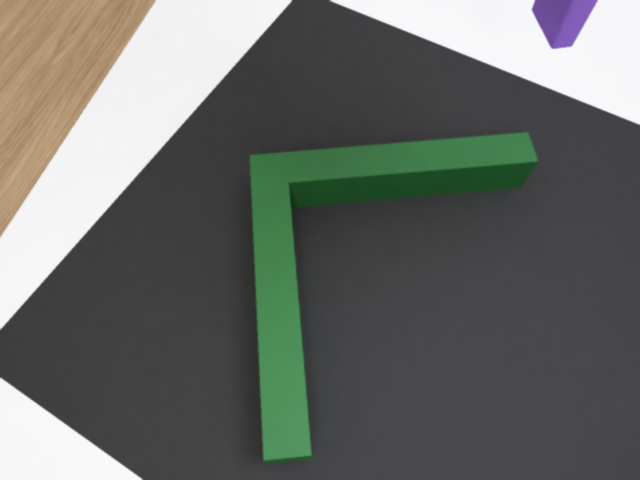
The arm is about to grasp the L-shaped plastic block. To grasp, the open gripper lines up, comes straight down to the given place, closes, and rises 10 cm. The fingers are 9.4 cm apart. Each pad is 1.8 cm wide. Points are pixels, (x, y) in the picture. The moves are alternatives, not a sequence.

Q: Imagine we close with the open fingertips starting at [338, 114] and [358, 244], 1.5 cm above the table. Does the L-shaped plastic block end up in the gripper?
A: Yes

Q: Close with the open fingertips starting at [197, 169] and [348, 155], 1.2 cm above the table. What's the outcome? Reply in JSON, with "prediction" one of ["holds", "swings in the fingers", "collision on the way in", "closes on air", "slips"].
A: {"prediction": "collision on the way in"}

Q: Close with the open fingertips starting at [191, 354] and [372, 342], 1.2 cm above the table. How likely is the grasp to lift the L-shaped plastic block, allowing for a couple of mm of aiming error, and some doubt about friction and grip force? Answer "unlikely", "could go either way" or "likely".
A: likely

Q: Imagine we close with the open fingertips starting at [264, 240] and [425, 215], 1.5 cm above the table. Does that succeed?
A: No
